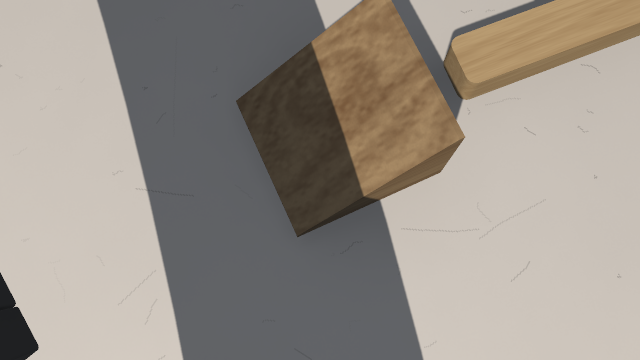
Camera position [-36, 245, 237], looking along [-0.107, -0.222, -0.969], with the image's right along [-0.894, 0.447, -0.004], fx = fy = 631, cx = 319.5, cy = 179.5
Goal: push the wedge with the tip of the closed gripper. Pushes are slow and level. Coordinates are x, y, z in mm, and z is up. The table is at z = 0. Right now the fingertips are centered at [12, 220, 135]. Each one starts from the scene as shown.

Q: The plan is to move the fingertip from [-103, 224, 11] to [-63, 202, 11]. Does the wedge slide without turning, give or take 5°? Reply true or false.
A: false

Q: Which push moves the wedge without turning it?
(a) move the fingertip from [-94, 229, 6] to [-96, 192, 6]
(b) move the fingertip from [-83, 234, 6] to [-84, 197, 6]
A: (b)
